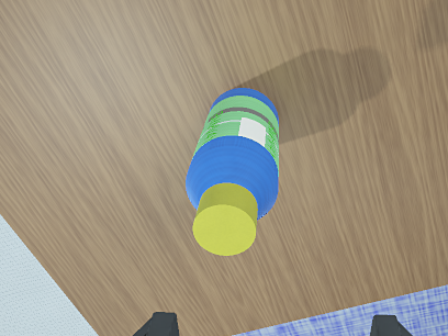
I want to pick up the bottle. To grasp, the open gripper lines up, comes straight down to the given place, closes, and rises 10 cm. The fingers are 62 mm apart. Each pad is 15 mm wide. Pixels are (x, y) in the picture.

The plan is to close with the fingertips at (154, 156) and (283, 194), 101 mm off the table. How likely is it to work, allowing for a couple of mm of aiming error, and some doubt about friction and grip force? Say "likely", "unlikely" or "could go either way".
could go either way
